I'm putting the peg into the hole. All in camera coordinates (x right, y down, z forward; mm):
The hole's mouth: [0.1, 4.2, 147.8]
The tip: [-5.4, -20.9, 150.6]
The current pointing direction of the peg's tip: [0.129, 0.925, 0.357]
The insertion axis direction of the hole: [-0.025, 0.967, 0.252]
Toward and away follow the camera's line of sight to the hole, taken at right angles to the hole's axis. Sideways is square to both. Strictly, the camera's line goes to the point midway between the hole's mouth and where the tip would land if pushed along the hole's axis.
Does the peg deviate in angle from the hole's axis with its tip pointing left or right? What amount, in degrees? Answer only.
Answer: 9 degrees right
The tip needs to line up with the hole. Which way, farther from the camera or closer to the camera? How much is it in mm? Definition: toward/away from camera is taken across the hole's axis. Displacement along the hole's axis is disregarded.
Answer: 9.2 mm closer
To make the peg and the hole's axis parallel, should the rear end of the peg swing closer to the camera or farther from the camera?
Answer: Farther
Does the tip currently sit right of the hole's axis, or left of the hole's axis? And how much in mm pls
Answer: 5.9 mm left
